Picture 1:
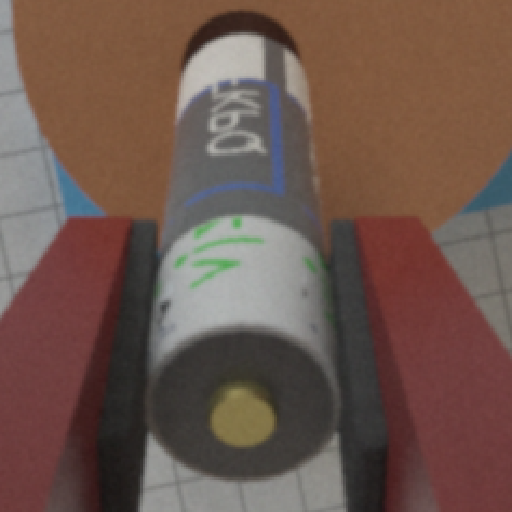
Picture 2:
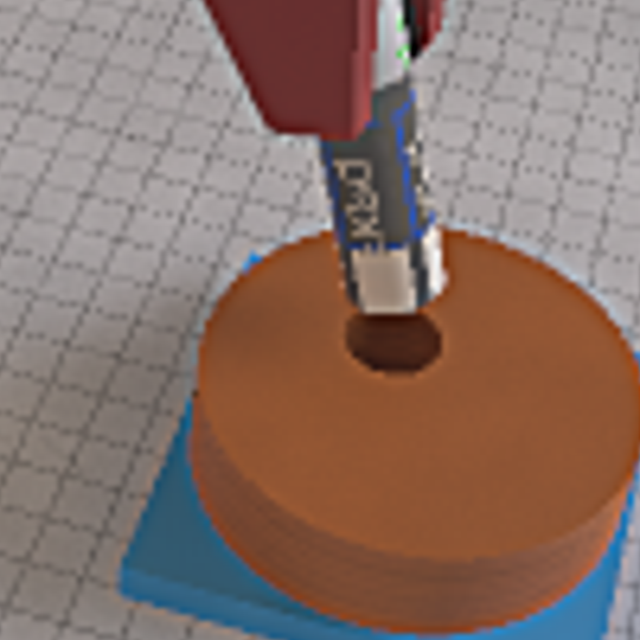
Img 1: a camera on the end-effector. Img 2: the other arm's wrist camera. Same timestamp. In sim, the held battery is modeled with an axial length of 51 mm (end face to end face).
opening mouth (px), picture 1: (241, 70)
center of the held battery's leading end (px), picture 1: (244, 91)
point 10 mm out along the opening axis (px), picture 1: (243, 81)
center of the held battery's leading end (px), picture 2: (395, 287)
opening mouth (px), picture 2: (392, 337)
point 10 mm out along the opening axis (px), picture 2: (402, 290)
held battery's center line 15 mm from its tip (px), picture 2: (380, 201)
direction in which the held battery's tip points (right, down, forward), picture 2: [0.20, 0.79, 0.58]
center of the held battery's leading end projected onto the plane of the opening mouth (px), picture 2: (386, 335)
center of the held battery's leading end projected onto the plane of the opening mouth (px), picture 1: (242, 79)
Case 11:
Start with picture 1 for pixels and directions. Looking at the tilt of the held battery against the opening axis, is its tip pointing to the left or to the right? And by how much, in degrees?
1° right
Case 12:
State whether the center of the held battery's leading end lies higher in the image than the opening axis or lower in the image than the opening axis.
lower
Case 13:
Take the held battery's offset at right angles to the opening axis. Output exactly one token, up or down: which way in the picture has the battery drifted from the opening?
down
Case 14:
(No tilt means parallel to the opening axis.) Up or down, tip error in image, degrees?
Up 18°
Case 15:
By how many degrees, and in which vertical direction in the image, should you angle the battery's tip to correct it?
18° down
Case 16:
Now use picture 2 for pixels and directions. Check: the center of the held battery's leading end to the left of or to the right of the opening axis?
left
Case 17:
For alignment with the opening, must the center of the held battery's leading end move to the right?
yes
